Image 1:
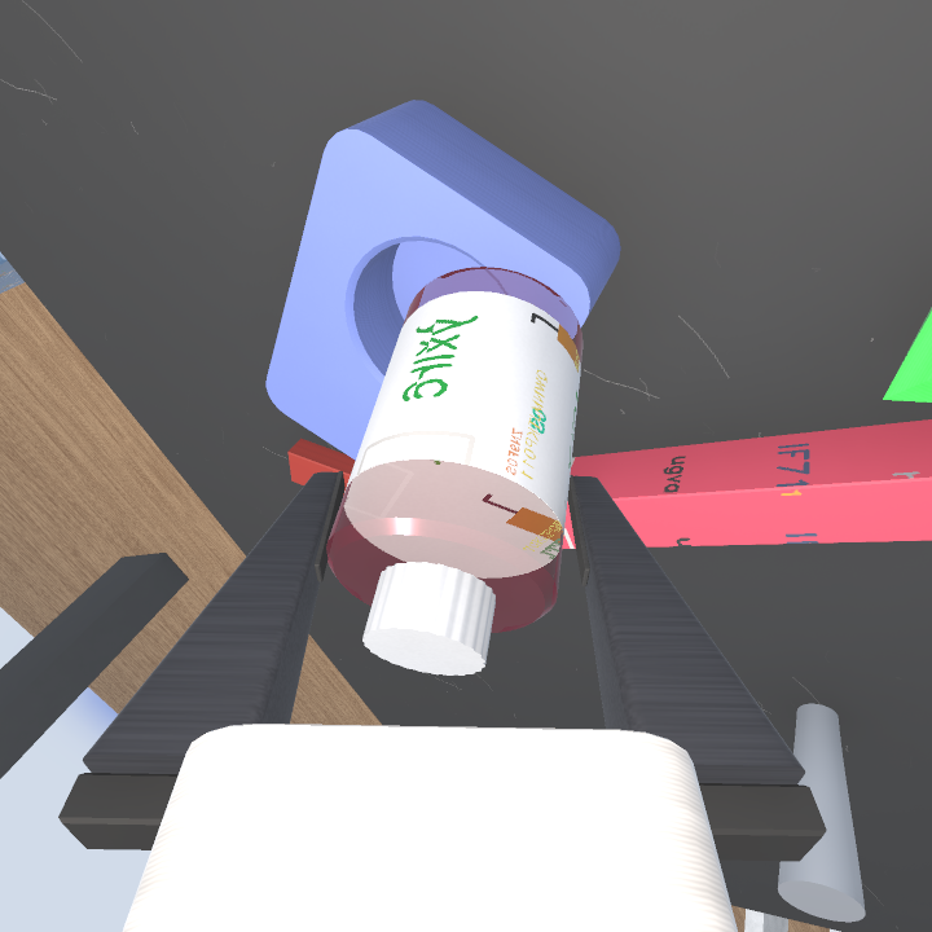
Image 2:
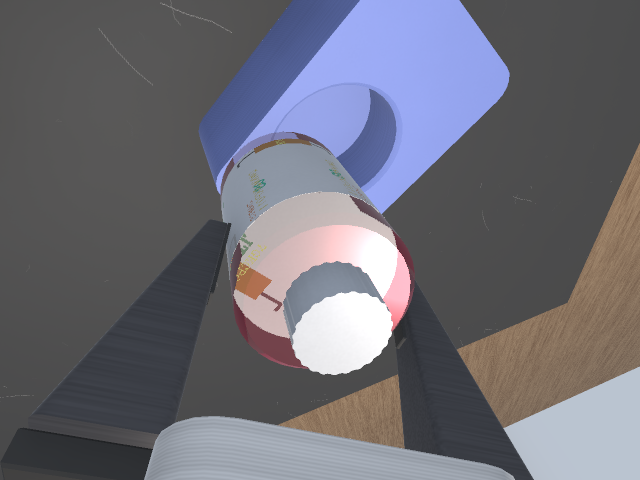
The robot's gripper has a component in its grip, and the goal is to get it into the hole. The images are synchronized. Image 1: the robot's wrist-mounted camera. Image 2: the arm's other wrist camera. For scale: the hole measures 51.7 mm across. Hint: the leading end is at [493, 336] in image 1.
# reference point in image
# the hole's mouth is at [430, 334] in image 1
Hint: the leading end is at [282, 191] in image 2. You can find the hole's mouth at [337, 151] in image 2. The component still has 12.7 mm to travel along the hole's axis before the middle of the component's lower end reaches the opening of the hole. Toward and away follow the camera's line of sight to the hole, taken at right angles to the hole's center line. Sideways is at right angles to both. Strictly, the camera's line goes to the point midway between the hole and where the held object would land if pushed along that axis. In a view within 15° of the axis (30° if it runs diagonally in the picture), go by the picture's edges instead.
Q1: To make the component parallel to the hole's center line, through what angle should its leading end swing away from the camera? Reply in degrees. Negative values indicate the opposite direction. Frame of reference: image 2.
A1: -18

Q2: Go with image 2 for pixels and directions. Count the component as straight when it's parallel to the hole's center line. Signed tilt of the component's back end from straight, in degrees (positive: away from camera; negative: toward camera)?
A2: -18°

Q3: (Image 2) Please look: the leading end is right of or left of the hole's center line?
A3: left
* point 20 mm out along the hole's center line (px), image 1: [398, 369]
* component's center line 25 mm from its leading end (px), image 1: [476, 413]
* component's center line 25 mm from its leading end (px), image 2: [295, 221]
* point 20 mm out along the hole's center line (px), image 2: [357, 182]
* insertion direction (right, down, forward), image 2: [-0.34, -0.67, 0.66]
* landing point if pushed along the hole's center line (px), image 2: [272, 170]
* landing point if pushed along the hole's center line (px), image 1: [510, 314]
